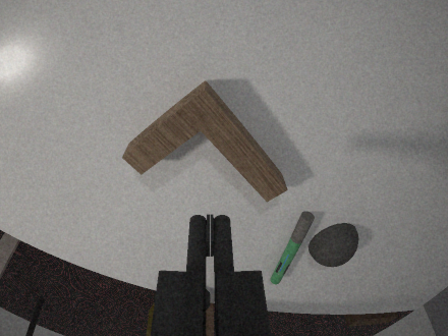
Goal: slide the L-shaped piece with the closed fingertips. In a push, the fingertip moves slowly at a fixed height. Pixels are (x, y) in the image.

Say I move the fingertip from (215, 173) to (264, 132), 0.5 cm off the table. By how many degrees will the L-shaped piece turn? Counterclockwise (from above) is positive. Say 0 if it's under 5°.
35
